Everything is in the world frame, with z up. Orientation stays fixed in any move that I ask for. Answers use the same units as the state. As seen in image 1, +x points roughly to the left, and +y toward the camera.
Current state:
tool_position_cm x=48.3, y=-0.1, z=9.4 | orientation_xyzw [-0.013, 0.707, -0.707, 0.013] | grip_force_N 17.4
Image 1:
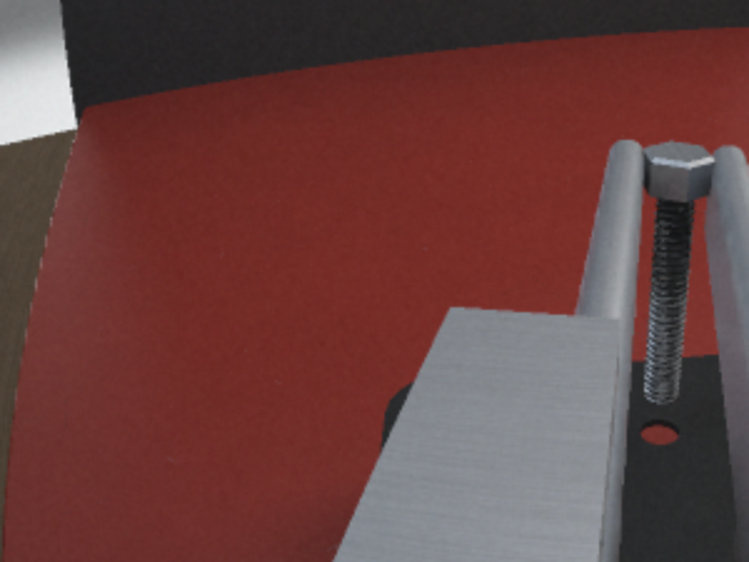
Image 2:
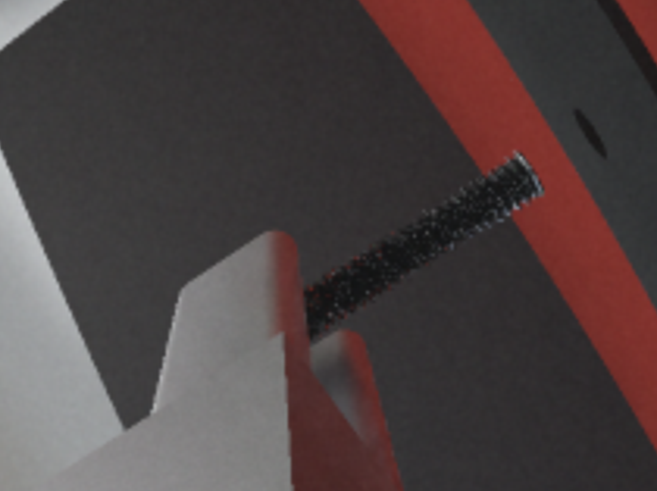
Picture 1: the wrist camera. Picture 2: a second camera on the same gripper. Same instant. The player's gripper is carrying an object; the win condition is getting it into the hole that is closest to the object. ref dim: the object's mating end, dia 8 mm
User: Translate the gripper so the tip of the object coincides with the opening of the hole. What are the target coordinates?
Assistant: x=48.3, y=-0.1, z=8.3
